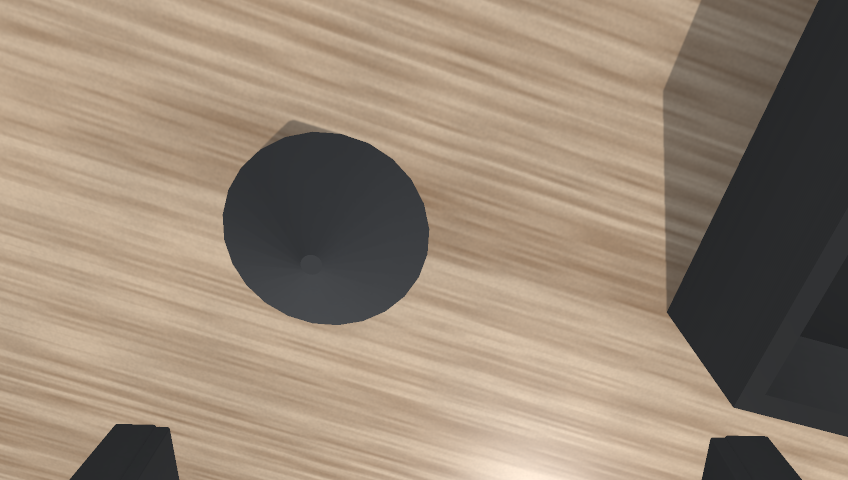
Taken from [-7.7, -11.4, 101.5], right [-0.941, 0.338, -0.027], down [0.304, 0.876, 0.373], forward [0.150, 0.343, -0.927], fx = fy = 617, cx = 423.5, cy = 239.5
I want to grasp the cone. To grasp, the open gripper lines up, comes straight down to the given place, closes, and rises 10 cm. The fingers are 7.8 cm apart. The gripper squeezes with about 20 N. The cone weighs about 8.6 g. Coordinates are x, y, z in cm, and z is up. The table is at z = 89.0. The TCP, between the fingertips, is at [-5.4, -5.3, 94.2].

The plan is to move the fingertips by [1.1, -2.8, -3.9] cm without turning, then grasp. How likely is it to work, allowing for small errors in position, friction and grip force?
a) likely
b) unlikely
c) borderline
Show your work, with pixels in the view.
Open fingertips: [139, 228] and [537, 232]
Their height above the table: 1.3 cm
Way in: clear.
The fingers overlap it by 0.3 cm from their tips.
They meet a corner or a slope.
That's too steep for friction to hold.
Answer: b

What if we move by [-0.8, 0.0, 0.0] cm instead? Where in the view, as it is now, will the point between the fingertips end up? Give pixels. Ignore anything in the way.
[486, 452]

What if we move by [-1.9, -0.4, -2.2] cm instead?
[534, 334]
